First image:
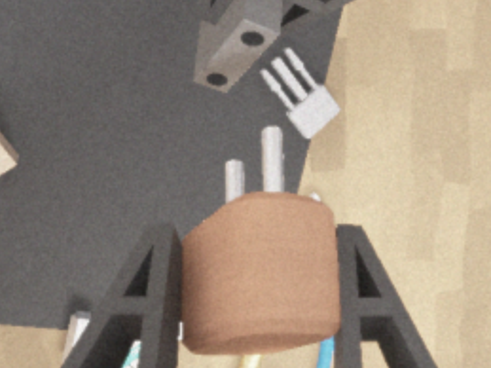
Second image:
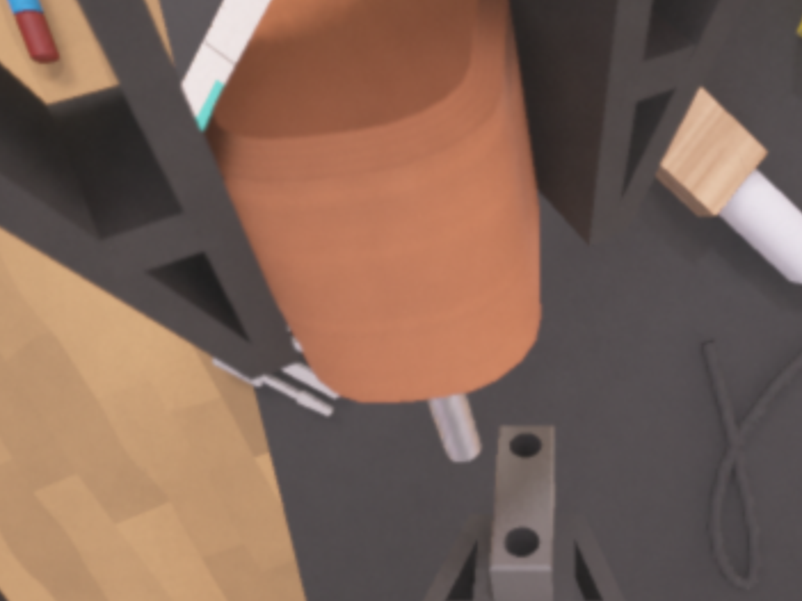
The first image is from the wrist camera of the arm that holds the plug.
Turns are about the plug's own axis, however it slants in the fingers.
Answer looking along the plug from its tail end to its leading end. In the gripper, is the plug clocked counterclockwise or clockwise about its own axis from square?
Clockwise
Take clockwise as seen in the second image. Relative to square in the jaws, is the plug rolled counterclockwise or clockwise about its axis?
Clockwise
